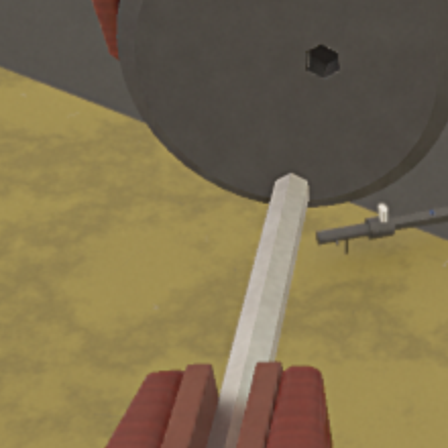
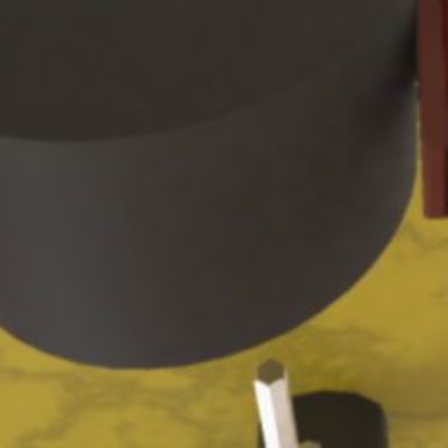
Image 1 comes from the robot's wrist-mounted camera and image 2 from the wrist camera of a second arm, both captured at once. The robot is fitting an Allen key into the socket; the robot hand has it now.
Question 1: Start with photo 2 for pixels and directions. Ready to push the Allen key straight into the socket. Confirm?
Yes. It's lined up and straight, so slide it straight in.
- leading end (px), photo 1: (292, 188)
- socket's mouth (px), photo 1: (322, 62)
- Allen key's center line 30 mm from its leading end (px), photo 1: (240, 408)
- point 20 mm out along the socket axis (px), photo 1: (301, 150)
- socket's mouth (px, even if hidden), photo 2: (238, 184)
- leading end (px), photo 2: (269, 371)
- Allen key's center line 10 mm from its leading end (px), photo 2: (279, 427)
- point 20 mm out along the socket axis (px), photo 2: (262, 328)
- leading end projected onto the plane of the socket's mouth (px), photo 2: (238, 184)
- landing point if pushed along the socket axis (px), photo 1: (322, 62)
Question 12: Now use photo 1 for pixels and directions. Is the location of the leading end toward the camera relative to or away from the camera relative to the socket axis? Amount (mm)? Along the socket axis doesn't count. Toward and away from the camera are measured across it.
0.0 mm
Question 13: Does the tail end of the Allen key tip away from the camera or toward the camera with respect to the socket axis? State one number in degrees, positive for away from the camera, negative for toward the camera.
0
